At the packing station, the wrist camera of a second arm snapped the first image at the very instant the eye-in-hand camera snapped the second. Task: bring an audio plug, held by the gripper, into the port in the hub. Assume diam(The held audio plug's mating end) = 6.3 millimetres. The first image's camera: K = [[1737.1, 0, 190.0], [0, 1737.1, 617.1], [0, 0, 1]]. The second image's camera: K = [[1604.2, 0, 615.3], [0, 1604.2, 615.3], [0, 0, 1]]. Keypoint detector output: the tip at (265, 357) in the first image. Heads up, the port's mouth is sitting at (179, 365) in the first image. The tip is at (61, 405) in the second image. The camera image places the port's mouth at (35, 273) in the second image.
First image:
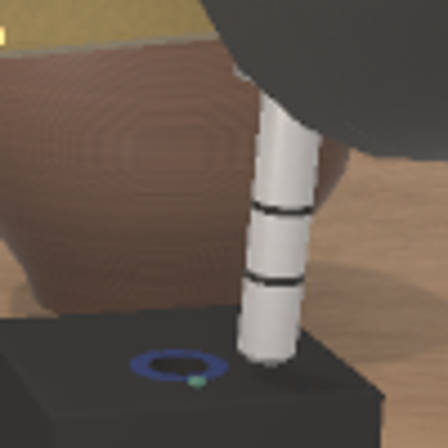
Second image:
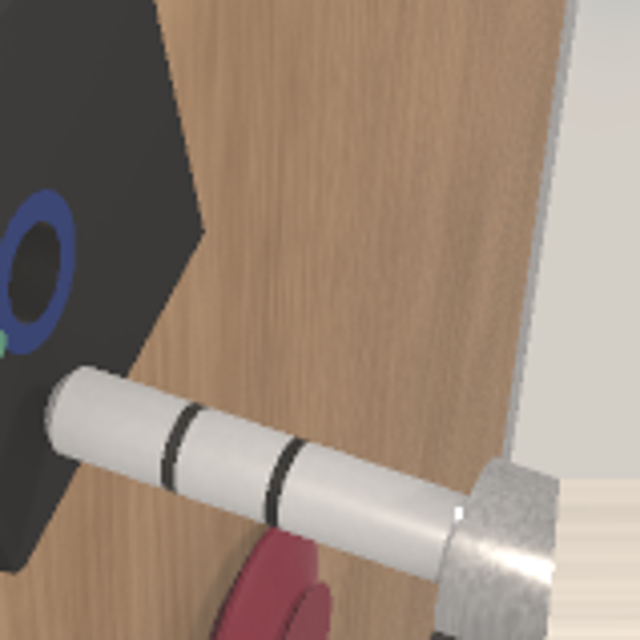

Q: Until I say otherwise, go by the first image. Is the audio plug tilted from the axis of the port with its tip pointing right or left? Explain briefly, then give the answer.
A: Tip at (265, 357)
20 mm back along its center line: (285, 175)
If it were straight, that would be at (275, 173)
The difference has a component of 10.1 px right
At about 9.56 px/mm, that's 10.1 / 9.56 = 1.1 mm
Its back end leans asin(1.1 / 20) = 3° that way, so its tip points left
Final answer: Left
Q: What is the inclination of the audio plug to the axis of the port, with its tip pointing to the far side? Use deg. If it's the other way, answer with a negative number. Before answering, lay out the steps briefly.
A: If it were straight, the audio plug would be seen about 72° from end-on
It's seen about 71° from end-on
Its back end leans 72 - 71 = 1° to the near side, so its tip points to the far side
Final answer: 1
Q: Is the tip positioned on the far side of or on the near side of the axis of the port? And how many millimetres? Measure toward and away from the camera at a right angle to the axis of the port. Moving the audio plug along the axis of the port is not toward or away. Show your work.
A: The first image: tip at (265, 357), port at (179, 365)
The second image: tip at (61, 405), port at (35, 273)
Let g be the gap along the axis, d the offset away from the first image's camera, and s the offset to the right in the first image
s ≈ 9.5 mm
In the first image it looks 1.2 mm out along the axis: 0.95 g + 0.31 d - 0.01 s = 1.2
In the second image it looks 8.4 mm across the axis (down is positive): -0.57 d + 0.82 s = 8.4
Solving: g = 1.7 mm, d = -1.1 mm
Final answer: Near side, 1.1 mm
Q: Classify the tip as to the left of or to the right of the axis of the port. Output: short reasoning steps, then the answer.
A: Tip at (265, 357), port at (179, 365)
Gap along the axis ≈ 1.7 mm
Pushed straight in, it lands at (264, 371)
Its miss has a component of 86.0 px right
Scale that way ≈ 9.04 px/mm
Offset = 86.0 / 9.04 = 9.5 mm
Final answer: Right
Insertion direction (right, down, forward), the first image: [-0.03, 0.90, 0.44]
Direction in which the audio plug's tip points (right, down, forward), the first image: [-0.08, 0.88, 0.47]
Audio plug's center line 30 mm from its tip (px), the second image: (467, 544)
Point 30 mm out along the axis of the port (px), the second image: (469, 388)
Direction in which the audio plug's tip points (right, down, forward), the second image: [-0.94, -0.32, 0.06]
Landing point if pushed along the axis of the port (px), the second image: (39, 399)
